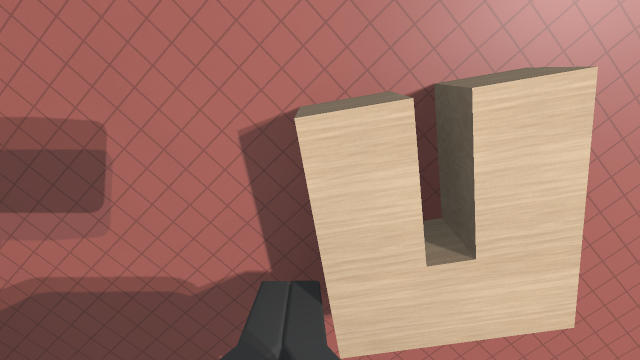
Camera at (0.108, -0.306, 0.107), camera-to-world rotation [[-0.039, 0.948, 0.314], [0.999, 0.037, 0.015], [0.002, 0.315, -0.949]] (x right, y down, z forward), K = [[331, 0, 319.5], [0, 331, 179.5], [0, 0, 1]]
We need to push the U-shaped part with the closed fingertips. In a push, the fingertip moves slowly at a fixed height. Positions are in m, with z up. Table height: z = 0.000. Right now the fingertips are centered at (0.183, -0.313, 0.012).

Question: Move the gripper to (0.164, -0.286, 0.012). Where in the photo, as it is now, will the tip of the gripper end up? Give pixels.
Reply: (371, 251)

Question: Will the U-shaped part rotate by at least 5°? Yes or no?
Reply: No
